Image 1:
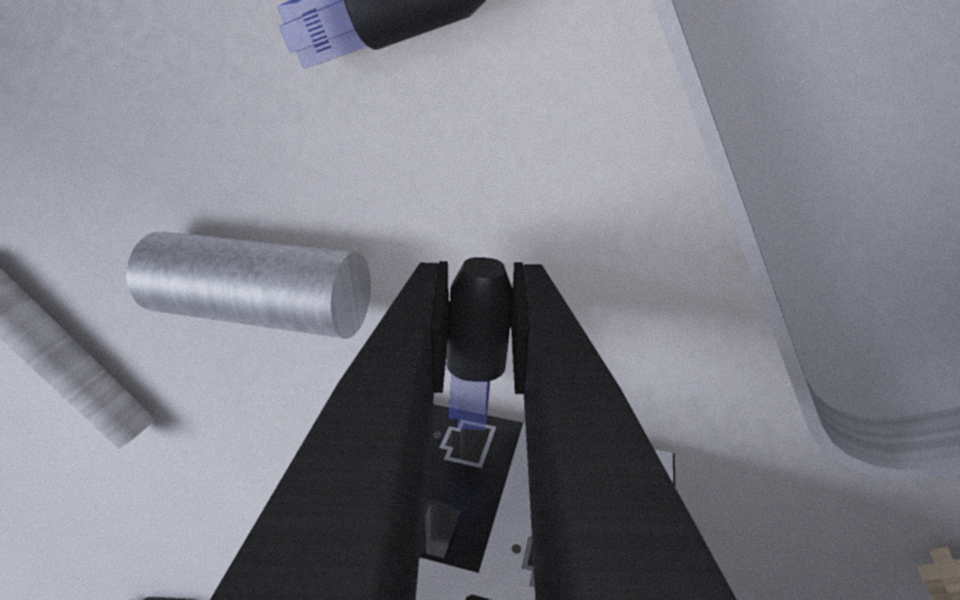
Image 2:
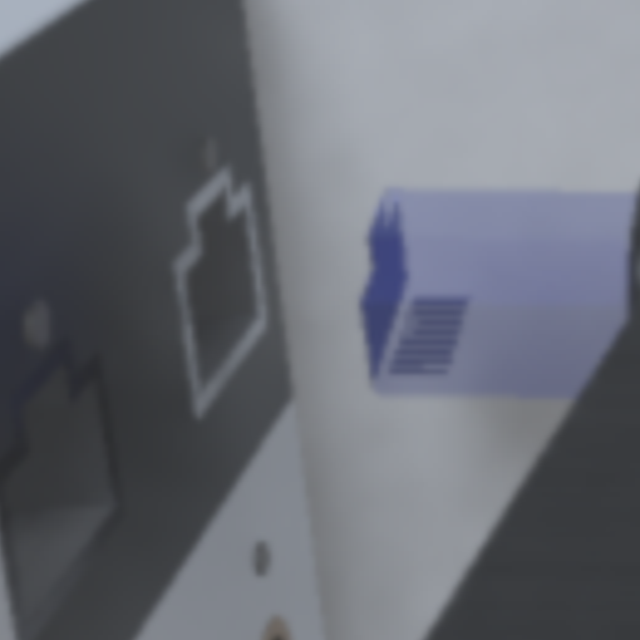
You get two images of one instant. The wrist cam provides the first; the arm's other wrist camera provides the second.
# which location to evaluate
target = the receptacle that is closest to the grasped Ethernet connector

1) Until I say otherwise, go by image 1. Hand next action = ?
Tilt the grasped Ethernet connector's tail end 2 degrees left, pivoting on its tip. Turn it 15 degrees clockwise, as seen from its tail end. Then slide it straight in.
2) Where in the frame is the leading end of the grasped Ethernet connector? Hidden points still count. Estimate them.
(472, 413)
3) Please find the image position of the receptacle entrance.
(470, 442)
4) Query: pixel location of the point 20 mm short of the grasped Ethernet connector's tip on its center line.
(477, 345)
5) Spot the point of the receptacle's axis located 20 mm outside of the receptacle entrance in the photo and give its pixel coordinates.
(472, 379)
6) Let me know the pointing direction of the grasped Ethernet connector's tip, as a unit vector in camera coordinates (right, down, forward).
[-0.07, 0.85, 0.52]
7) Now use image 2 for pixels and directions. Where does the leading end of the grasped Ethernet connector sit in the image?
(385, 289)
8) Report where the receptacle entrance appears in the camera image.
(223, 295)
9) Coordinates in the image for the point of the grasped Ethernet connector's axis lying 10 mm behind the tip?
(555, 292)
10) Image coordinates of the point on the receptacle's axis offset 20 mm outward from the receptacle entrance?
(563, 287)
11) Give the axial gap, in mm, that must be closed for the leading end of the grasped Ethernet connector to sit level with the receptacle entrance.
9.4 mm
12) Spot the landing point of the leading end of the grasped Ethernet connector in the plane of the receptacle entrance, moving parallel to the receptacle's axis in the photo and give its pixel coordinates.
(224, 293)
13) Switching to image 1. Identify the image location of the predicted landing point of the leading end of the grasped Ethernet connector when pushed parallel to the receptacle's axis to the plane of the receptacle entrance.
(471, 441)
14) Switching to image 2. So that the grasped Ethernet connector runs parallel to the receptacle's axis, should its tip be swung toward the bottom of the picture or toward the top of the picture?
down
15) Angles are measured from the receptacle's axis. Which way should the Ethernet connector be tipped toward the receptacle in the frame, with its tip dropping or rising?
dropping
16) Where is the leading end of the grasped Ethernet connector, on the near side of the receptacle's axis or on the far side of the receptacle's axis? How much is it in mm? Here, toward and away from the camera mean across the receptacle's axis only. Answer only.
0.3 mm to the far side
